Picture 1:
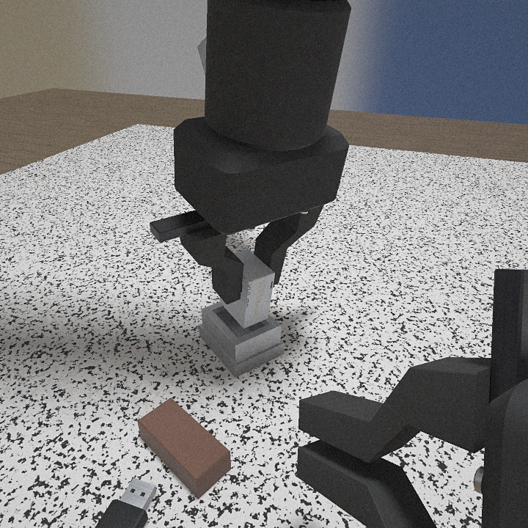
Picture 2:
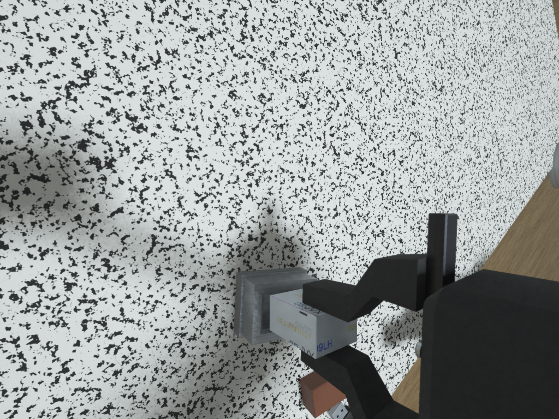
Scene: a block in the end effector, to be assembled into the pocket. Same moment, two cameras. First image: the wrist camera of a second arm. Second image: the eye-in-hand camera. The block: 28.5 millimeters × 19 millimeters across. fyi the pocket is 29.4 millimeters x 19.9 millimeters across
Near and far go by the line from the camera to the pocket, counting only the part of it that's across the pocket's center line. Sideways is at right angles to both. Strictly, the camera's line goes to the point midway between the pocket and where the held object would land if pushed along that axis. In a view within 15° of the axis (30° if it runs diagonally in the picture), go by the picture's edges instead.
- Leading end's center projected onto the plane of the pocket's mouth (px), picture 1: (243, 315)
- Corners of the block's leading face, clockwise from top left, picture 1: (220, 302), (243, 294), (267, 318), (243, 328)
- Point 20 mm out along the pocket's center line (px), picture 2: (305, 323)
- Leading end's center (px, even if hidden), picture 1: (243, 310)
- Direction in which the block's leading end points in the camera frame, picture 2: [-0.59, 0.00, 0.81]
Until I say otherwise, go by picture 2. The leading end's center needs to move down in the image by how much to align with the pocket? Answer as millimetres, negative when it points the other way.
2
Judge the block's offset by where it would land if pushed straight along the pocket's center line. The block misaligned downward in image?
No
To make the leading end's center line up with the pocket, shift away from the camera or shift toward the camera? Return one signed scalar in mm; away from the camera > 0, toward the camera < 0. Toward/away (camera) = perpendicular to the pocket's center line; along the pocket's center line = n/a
2
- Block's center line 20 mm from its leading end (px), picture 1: (246, 286)
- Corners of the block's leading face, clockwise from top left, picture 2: (270, 295), (307, 287), (307, 317), (269, 328)
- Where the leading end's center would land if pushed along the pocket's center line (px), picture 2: (286, 305)
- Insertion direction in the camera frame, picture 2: [-0.48, -0.03, 0.88]
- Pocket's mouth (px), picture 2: (286, 309)
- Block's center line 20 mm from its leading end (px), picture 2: (313, 318)
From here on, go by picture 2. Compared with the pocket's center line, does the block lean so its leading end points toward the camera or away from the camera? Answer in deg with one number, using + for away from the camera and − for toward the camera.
-4.7
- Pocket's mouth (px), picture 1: (240, 316)
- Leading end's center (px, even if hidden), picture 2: (289, 307)
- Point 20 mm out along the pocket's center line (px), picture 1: (239, 291)
